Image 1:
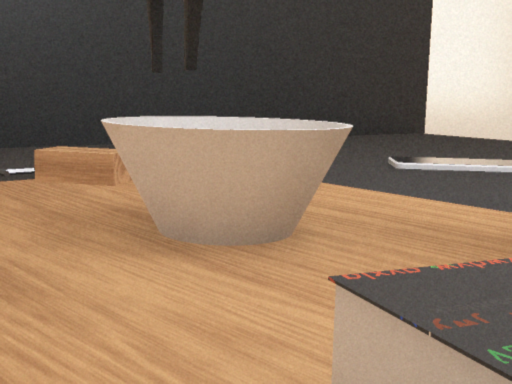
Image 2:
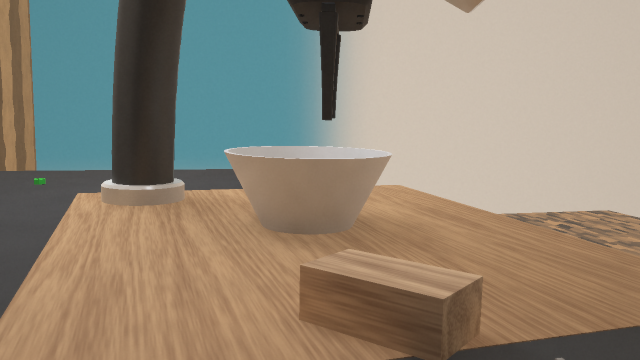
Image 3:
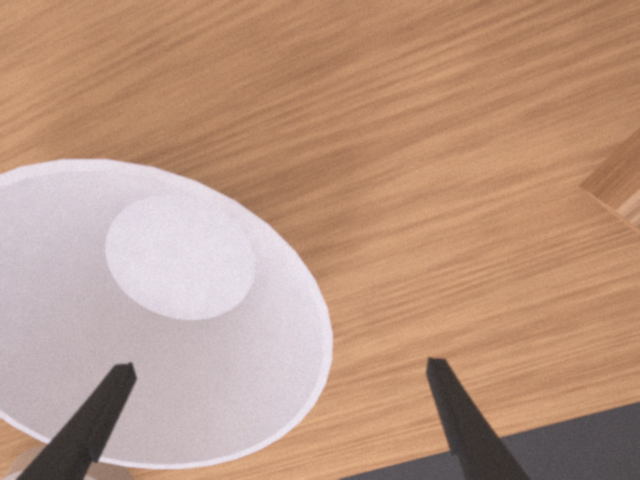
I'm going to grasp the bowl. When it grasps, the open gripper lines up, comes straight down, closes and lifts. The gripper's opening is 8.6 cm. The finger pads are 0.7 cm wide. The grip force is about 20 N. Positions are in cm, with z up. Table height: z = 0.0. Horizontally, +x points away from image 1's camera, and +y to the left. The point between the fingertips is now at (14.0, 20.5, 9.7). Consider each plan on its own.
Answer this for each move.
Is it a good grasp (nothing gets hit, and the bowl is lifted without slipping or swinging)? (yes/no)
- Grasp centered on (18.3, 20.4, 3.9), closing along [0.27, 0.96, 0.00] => no
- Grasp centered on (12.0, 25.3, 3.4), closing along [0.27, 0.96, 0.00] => no
